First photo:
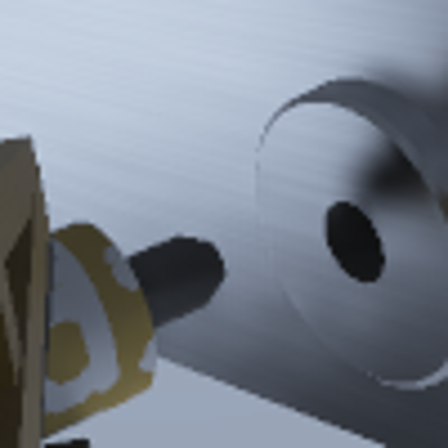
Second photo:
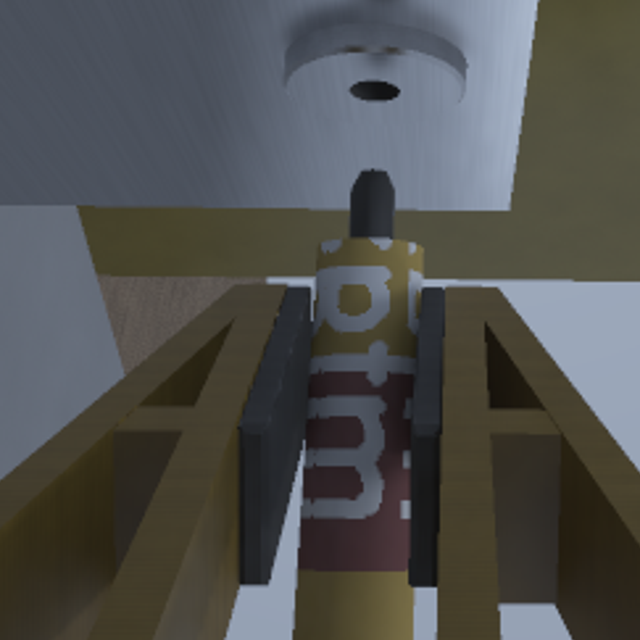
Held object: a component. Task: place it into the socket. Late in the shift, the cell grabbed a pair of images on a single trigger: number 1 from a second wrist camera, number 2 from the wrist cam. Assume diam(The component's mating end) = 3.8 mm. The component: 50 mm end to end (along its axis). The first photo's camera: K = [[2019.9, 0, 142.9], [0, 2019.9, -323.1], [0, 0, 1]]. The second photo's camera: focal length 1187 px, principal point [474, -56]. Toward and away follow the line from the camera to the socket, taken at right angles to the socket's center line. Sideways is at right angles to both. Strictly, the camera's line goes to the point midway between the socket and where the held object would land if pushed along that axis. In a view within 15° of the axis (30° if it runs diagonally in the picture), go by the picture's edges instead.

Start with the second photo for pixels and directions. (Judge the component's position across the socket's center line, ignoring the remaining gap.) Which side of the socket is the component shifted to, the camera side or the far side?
The far side, 4.9 mm.

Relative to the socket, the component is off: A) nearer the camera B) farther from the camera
B

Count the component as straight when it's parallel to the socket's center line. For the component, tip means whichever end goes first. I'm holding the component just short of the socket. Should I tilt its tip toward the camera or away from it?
Away from the camera.

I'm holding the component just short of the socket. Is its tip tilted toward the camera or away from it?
Toward the camera.
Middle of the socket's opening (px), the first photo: [353, 242]
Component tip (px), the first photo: [212, 261]
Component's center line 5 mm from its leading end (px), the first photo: [130, 297]
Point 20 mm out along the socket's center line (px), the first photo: [36, 409]
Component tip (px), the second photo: [373, 172]
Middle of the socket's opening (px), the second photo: [374, 91]
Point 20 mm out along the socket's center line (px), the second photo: [361, 334]
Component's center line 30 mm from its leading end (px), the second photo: [356, 569]
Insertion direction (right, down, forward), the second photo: [0.01, -0.85, 0.52]
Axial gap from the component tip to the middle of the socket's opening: 5.3 mm
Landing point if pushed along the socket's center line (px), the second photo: [376, 114]
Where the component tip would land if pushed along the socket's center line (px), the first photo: [288, 223]
